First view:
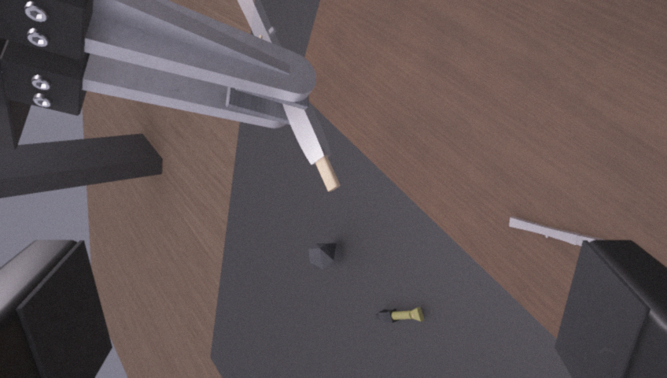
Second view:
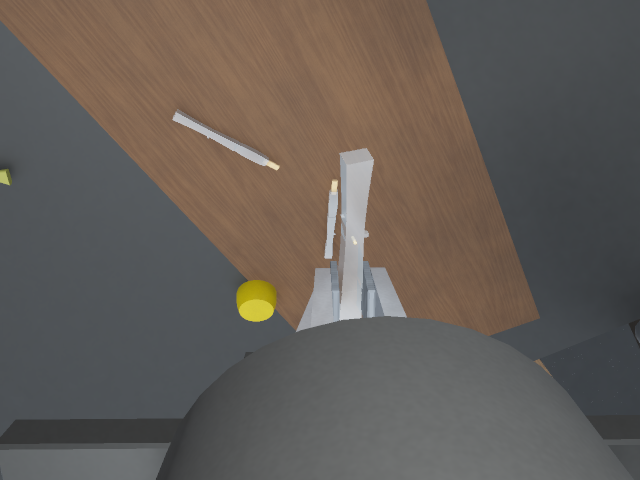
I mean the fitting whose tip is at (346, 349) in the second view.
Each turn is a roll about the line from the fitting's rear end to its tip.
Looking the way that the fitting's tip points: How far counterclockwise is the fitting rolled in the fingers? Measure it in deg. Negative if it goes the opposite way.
+17
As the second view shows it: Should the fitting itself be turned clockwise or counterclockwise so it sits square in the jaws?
Clockwise
